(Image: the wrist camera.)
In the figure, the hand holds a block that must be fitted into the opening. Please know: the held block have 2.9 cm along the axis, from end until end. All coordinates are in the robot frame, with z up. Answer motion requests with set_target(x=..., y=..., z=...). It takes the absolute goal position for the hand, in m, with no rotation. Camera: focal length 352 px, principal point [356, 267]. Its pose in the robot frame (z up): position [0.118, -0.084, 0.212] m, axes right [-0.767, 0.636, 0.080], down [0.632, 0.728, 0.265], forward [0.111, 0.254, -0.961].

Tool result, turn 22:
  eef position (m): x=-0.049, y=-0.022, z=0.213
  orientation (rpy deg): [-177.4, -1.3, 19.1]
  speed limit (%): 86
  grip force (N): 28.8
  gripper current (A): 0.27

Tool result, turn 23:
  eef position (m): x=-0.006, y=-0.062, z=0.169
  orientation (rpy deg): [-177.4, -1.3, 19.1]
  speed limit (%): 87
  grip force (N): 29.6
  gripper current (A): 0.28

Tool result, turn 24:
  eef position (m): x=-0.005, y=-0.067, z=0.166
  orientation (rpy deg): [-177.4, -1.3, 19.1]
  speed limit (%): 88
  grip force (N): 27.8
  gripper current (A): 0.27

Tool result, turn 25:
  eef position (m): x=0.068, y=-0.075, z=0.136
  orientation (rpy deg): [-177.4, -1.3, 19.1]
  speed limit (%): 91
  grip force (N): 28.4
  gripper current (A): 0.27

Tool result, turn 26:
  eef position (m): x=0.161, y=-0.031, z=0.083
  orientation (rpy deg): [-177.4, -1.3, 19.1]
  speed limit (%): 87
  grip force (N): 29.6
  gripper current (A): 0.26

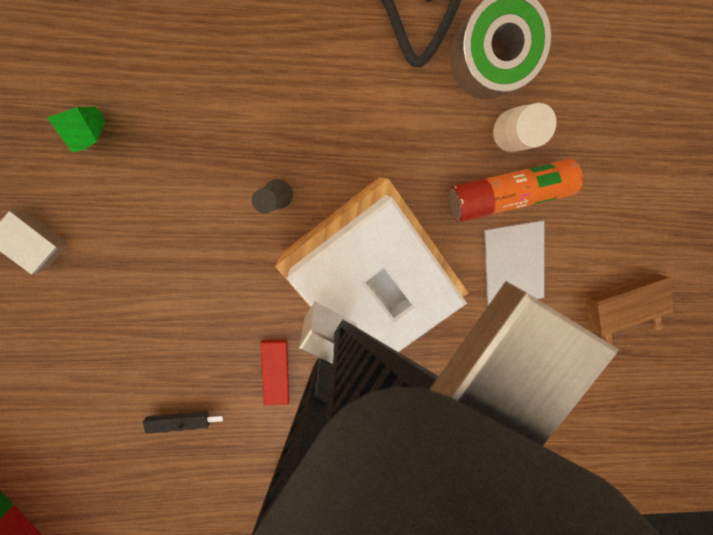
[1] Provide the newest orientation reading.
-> [-177.4, -1.3, 19.1]
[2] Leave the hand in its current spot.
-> set_target(x=0.161, y=-0.031, z=0.083)
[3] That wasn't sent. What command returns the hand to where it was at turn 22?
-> set_target(x=-0.049, y=-0.022, z=0.213)
